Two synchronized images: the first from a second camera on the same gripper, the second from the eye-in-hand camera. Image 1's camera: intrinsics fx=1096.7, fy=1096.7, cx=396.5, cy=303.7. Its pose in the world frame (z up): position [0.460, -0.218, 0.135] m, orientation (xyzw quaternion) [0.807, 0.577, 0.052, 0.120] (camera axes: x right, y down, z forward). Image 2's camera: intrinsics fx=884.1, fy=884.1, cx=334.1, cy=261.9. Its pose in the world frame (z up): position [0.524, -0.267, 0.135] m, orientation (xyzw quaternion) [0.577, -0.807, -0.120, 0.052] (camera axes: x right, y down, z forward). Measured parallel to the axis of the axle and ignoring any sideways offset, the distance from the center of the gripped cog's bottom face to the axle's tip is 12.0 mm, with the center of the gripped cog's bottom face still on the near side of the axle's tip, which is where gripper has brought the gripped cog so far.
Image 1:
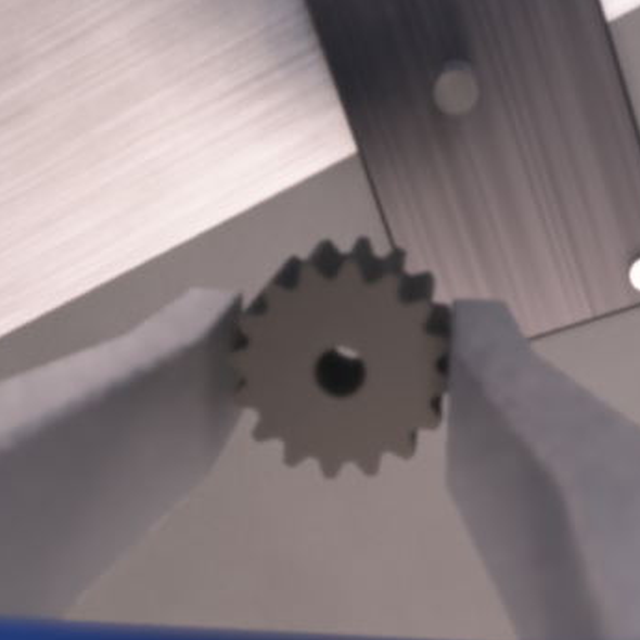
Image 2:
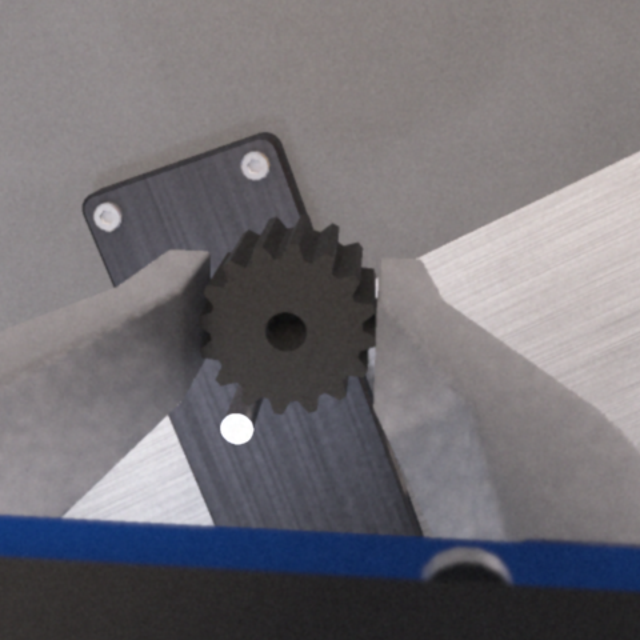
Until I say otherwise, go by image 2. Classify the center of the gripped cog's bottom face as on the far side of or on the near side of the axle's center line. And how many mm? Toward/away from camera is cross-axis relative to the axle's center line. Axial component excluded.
Near side, 31.1 mm
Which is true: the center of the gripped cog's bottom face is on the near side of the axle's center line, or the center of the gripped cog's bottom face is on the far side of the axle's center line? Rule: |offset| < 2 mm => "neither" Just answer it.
Near side
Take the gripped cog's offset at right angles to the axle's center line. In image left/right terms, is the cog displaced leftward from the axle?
No
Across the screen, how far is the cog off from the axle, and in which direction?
1.9 mm to the right
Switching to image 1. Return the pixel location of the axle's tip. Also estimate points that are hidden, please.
x=456, y=92
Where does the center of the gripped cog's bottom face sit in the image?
x=353, y=335
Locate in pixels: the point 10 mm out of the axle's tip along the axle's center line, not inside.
x=455, y=98
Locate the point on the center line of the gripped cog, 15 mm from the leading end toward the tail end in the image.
x=341, y=368
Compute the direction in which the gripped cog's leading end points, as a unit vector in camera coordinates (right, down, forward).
[0.05, -0.22, 0.97]
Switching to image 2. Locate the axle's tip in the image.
x=236, y=428
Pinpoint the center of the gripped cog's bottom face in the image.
x=297, y=292
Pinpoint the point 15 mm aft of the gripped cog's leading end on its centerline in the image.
x=287, y=327
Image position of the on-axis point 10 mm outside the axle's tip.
x=227, y=455
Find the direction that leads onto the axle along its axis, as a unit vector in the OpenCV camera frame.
[0.06, -0.25, 0.97]
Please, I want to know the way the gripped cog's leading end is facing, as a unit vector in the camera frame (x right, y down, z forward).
[0.06, -0.29, 0.96]
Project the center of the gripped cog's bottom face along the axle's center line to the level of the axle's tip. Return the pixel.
x=304, y=272
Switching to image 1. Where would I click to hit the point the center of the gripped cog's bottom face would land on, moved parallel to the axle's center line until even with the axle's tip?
x=362, y=309
